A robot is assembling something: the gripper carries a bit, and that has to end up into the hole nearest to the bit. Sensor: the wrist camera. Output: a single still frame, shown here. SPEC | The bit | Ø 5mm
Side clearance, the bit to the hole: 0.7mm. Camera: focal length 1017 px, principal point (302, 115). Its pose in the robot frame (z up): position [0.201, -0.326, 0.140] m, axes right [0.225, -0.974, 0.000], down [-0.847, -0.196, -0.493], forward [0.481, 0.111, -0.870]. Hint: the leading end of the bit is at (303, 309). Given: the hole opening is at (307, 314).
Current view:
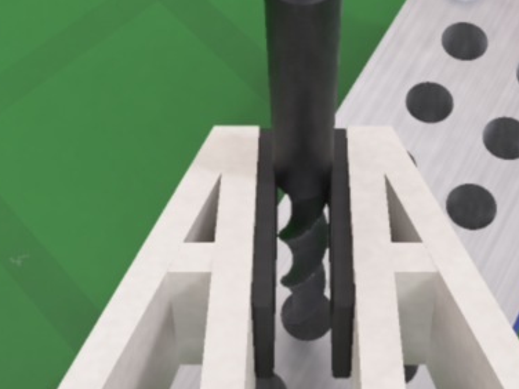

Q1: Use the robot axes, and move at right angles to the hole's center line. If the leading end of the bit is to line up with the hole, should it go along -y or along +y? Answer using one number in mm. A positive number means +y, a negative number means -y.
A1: -0.6

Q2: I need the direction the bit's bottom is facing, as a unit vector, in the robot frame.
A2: [0.00, 0.00, -1.00]

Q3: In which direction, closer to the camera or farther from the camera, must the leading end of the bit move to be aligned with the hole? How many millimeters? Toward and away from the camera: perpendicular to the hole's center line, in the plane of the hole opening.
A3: 0.2 mm closer

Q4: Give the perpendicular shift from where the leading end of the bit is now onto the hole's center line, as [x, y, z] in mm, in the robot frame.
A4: [-0.1, -0.6, 0.0]

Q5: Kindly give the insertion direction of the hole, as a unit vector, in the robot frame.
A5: [0.00, 0.00, -1.00]

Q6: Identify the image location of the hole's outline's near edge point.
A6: (307, 341)

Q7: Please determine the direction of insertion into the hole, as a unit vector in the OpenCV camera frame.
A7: [0.00, 0.49, 0.87]

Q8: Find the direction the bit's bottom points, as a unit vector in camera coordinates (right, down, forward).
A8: [0.00, 0.49, 0.87]

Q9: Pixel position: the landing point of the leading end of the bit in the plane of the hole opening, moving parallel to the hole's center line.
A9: (303, 313)

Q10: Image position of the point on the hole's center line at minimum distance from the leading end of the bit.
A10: (307, 311)
